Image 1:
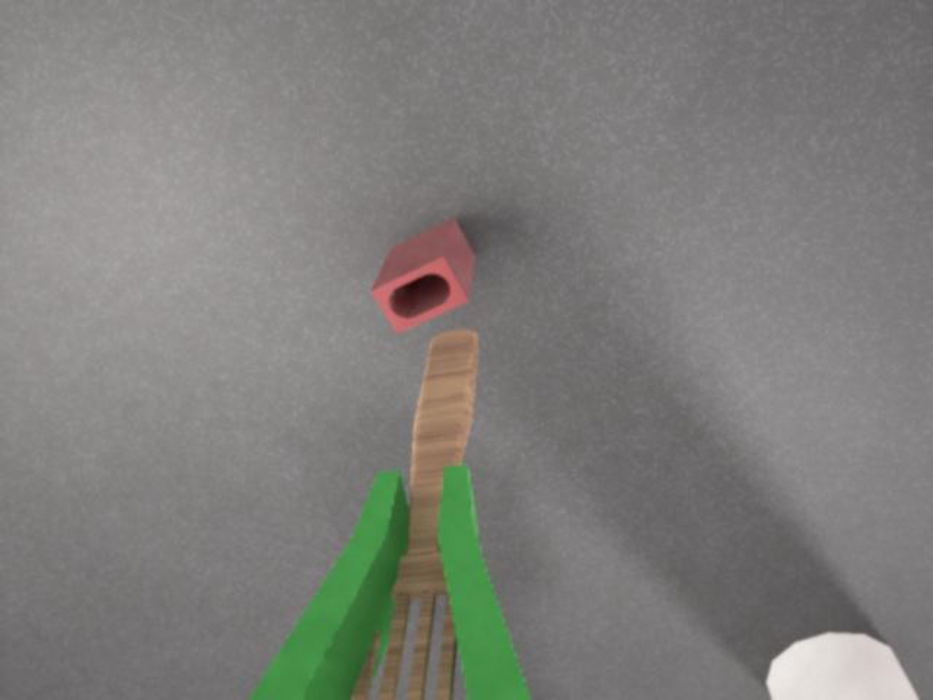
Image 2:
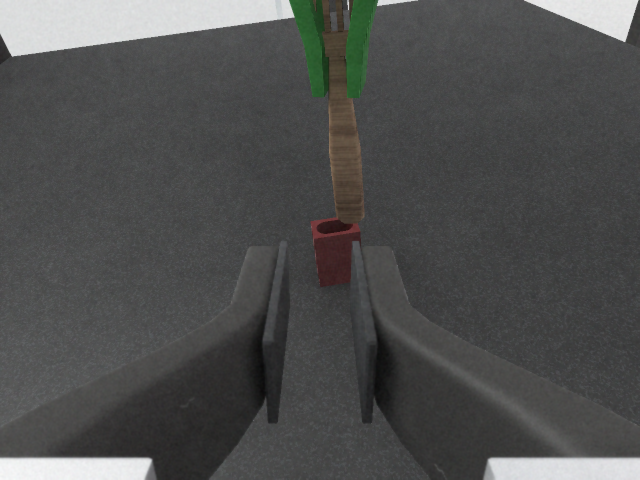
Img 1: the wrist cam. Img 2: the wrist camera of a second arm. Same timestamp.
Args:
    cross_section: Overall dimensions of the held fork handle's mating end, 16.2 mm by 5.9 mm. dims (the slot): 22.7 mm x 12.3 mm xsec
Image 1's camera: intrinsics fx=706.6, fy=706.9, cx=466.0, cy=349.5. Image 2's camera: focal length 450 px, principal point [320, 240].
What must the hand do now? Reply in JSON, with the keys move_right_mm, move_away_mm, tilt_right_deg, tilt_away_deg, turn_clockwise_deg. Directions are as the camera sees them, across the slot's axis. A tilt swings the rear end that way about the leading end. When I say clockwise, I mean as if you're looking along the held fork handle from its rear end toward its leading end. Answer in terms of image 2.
{"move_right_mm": -9.7, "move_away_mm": 12.3, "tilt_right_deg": 1, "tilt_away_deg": 3, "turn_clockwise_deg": -15}
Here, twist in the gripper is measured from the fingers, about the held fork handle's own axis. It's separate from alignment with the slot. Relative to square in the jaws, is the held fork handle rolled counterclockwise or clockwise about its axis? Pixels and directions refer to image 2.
Counterclockwise
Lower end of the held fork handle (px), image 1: [456, 334]
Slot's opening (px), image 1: [419, 296]
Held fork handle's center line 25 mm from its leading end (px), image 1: [449, 377]
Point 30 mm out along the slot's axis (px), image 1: [406, 337]
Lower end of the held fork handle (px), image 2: [350, 221]
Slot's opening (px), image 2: [334, 226]
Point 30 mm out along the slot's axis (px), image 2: [330, 184]
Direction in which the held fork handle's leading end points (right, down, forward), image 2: [0.11, 0.74, 0.67]
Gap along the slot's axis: 12.0 mm
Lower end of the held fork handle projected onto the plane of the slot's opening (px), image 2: [351, 237]
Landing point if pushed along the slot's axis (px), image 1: [458, 318]
